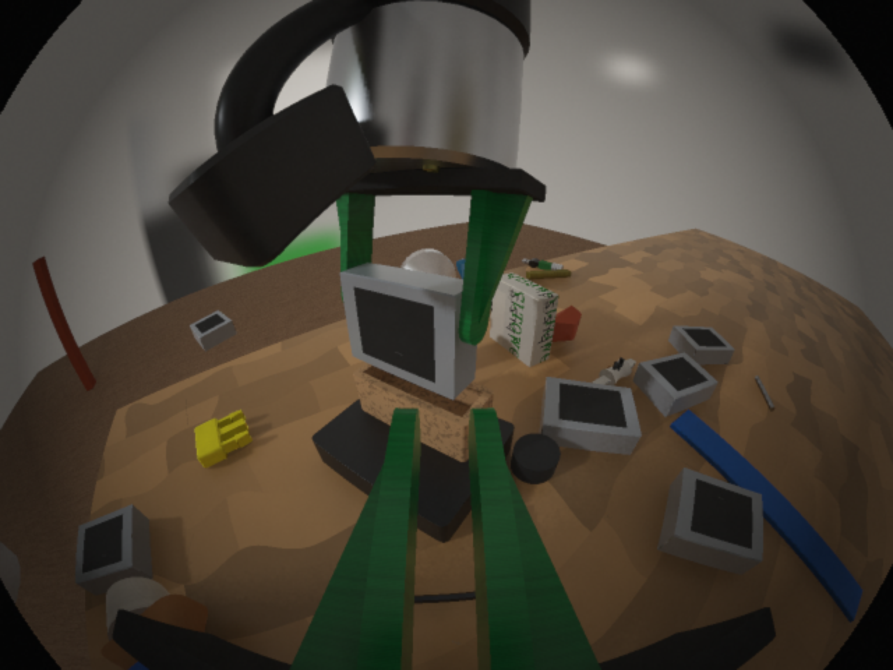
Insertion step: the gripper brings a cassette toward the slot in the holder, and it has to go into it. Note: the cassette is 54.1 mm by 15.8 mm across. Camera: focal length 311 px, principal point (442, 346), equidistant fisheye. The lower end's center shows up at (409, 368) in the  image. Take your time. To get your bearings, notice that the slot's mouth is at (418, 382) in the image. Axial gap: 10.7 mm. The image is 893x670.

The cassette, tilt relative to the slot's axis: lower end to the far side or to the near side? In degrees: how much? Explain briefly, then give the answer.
If it were straight, the cassette would be seen about 54° from end-on
It's seen about 56° from end-on
Its top leans 56 - 54 = 2° to the far side, so its lower end points to the near side
Final answer: near side, 2°
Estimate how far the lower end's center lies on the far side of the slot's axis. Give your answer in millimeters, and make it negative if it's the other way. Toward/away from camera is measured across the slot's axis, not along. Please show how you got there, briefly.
Lower end at (409, 368), slot at (418, 382)
Gap along the axis ≈ 10.7 mm
Pushed straight in, it lands at (411, 387)
Its miss has a component of 4.5 px to the near side
Scale that way ≈ 1.42 px/mm
Offset = 4.5 / 1.42 = 3.2 mm
Final answer: -3.2
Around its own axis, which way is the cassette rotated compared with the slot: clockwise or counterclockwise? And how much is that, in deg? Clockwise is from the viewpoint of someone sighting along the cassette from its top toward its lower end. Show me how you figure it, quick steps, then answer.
Across its lower end, its midline runs from (365, 350) to (463, 389)
Matched to the slot, that would run from (365, 350) to (463, 389)
So it's rolled about 0°
Final answer: 0°
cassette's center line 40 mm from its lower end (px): (403, 275)
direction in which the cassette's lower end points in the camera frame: [0.01, 0.86, 0.50]
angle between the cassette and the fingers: 9°
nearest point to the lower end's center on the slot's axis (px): (416, 362)
